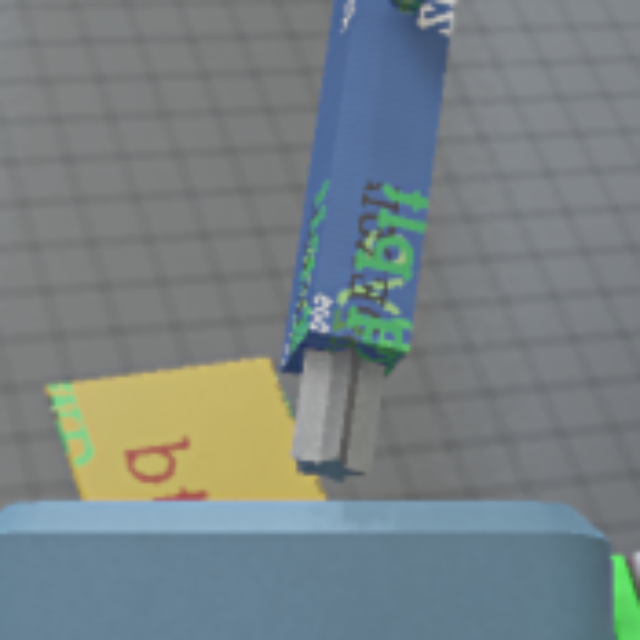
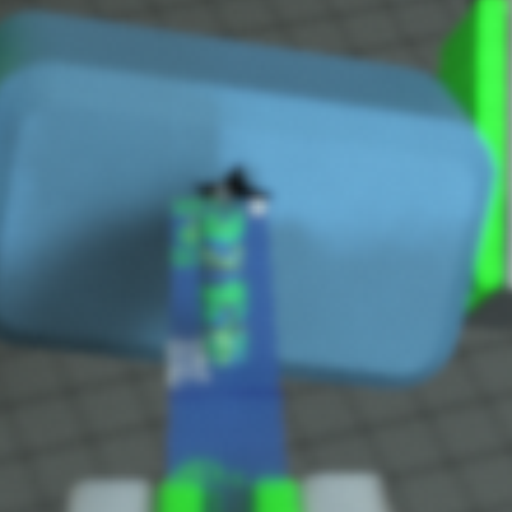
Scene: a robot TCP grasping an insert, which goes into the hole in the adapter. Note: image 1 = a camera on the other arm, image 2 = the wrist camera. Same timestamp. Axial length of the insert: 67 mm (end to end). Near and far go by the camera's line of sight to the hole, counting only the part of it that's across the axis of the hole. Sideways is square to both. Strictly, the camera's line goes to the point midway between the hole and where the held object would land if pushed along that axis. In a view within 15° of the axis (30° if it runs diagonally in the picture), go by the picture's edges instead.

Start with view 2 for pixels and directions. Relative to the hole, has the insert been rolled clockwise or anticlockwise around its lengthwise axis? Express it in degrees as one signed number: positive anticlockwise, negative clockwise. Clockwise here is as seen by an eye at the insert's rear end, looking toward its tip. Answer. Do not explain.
+12.6
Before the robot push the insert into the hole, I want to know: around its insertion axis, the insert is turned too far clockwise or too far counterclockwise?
Too far counterclockwise
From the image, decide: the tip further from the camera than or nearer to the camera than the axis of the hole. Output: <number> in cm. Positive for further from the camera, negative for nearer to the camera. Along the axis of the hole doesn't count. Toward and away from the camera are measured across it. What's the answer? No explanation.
-0.1
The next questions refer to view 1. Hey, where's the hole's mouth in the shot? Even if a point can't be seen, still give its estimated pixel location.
[305, 521]
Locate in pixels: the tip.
[327, 469]
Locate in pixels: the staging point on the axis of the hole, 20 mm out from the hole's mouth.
[304, 222]
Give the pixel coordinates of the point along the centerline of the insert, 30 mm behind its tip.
[385, 48]
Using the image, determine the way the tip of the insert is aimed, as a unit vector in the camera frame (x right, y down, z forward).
[-0.14, 0.97, -0.20]
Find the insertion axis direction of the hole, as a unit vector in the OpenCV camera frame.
[0.00, 0.99, -0.14]
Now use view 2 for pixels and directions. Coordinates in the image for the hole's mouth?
[231, 201]
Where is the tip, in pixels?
[220, 214]
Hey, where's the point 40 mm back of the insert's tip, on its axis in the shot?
[227, 480]
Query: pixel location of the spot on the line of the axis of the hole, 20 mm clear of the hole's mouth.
[278, 304]
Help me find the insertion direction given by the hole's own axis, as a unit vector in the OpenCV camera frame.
[-0.18, -0.47, 0.86]
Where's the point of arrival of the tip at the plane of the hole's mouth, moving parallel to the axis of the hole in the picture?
[213, 198]
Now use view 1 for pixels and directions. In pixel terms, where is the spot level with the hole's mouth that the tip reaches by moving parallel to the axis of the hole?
[327, 520]
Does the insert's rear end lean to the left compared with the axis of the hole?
No
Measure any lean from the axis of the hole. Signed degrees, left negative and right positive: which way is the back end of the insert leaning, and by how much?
+7.7°
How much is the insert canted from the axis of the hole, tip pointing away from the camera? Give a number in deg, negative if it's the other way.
-3.9
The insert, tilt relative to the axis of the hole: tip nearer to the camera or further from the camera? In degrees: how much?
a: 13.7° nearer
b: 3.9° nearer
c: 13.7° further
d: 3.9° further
b
